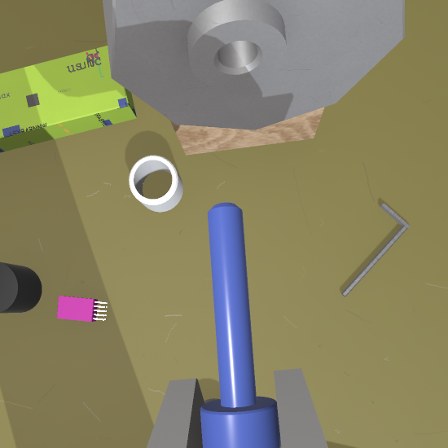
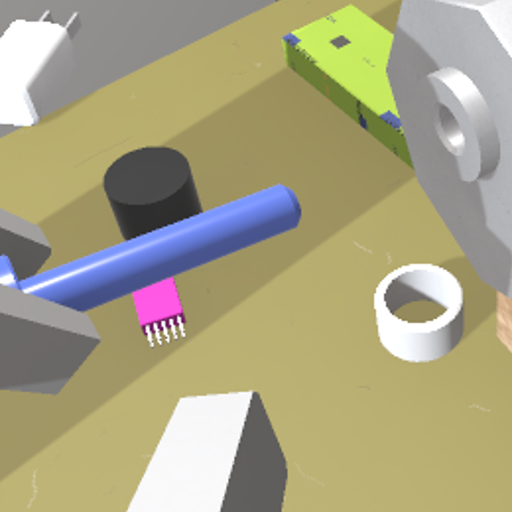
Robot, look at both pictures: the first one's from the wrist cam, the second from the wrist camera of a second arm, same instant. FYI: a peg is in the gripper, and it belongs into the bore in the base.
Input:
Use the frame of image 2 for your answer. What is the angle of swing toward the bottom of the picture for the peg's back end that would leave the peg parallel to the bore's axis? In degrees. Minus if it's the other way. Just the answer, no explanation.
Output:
4
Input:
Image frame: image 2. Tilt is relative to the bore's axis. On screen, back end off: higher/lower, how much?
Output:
Higher, 4°
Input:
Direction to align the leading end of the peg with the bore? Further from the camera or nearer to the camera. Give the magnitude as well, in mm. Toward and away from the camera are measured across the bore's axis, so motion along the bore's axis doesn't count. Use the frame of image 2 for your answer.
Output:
nearer, 11.4 mm
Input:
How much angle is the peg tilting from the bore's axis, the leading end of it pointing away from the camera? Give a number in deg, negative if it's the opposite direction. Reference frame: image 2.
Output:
1
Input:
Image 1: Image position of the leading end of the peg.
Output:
x=224, y=206
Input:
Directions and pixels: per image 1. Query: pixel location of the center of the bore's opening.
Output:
x=238, y=58
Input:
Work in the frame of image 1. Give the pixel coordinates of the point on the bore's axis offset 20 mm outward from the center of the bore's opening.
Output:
x=247, y=143
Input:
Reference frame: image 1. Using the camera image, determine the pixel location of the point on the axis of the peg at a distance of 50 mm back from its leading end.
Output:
x=238, y=398
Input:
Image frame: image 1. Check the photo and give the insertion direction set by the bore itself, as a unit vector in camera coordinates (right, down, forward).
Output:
[-0.11, -0.99, -0.01]
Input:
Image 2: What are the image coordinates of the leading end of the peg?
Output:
x=294, y=203
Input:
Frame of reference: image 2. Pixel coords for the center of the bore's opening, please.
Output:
x=448, y=129
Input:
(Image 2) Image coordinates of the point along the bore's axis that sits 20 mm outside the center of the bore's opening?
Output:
x=361, y=169
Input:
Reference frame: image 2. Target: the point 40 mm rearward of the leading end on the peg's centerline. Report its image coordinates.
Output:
x=92, y=281
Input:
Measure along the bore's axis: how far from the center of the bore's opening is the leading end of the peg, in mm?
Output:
31.8 mm
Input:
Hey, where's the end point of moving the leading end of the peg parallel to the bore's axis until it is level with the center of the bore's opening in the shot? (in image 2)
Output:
x=429, y=140
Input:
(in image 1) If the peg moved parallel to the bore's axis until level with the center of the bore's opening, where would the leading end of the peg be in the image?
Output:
x=211, y=85
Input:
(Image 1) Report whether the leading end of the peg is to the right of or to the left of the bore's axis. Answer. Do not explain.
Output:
left
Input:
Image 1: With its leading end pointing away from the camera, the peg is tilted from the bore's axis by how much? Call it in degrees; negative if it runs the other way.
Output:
3
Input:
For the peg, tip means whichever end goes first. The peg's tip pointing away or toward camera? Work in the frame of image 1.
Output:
away
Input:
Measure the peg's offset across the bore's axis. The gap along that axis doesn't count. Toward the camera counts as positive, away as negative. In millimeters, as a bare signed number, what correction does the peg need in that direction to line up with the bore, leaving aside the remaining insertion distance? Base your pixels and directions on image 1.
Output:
8.7
